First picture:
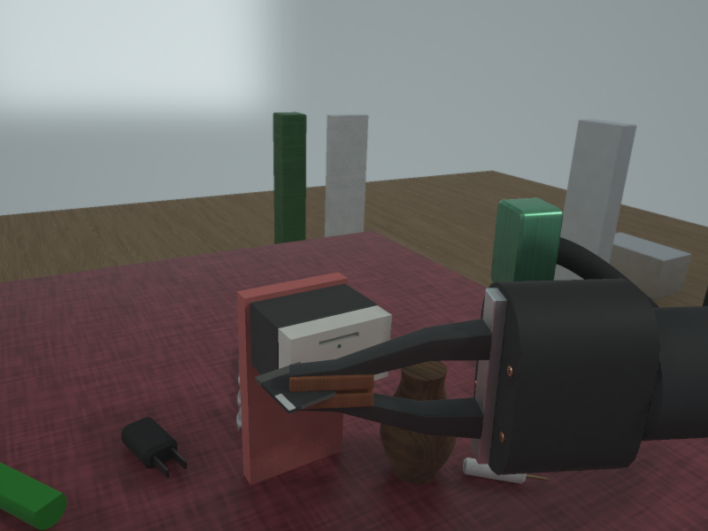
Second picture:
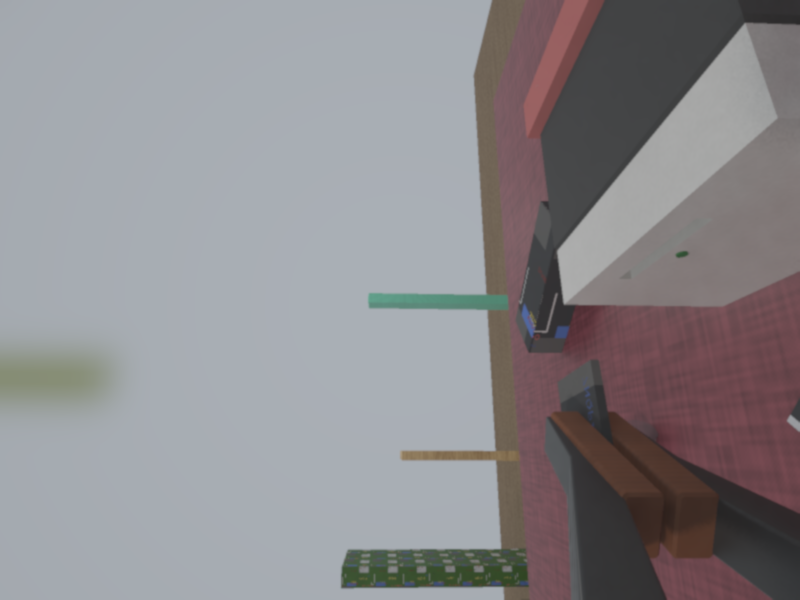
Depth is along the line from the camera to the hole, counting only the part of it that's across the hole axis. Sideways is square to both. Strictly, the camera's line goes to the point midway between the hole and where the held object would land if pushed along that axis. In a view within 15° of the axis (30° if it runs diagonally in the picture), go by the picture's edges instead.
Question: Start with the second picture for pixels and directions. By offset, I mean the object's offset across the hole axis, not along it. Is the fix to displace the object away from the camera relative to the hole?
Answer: No
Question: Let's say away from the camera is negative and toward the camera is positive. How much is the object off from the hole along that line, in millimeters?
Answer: -38 mm
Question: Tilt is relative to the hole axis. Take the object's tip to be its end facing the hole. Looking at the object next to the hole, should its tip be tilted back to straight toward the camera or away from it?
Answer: Its tip should be tilted back toward the camera.
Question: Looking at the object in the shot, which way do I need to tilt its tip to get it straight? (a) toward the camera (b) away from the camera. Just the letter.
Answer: a
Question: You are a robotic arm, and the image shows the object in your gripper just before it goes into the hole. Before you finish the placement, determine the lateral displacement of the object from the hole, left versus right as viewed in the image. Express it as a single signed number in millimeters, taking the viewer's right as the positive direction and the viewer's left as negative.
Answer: -20 mm
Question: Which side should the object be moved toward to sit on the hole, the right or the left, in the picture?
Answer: right
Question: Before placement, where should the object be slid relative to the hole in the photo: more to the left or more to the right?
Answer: It should be slid more to the right.
